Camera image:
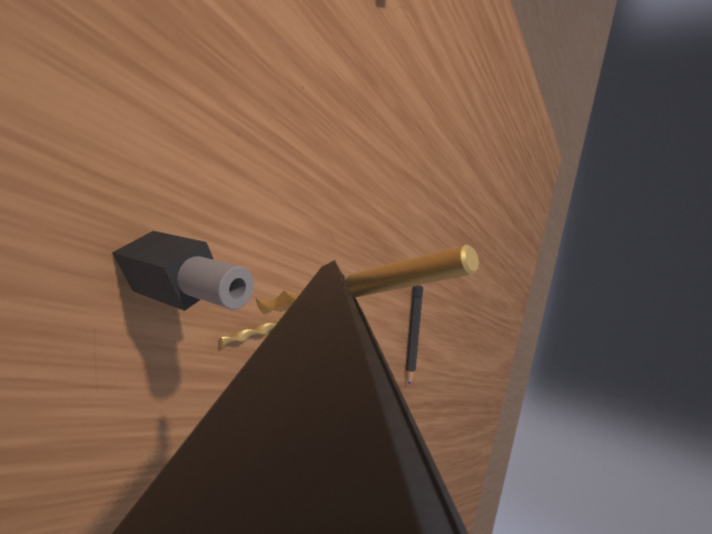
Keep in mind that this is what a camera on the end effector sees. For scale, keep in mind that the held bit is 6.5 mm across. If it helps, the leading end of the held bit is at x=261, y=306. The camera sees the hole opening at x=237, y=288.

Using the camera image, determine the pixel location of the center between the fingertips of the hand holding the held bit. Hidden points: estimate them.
x=342, y=286
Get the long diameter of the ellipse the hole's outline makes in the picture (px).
21 px
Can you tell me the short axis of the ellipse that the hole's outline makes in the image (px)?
16 px
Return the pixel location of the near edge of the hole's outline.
x=229, y=285
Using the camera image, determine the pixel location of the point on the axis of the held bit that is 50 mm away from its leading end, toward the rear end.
x=366, y=282
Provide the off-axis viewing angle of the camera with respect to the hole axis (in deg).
41 degrees
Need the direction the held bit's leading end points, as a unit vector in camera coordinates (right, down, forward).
[-0.69, 0.18, 0.70]
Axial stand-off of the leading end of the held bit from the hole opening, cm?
1.7 cm
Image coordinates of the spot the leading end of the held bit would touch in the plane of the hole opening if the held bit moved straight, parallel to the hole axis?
x=228, y=295
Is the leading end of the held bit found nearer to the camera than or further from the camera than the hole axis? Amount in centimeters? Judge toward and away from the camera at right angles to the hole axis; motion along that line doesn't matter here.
nearer, 0.3 cm
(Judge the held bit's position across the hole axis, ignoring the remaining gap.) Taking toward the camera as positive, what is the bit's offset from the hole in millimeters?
3 mm
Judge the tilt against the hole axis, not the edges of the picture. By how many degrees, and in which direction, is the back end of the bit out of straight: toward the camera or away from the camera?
15°, toward the camera
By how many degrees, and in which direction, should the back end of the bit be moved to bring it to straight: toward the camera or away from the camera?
15°, away from the camera
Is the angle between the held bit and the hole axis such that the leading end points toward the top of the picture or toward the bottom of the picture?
down
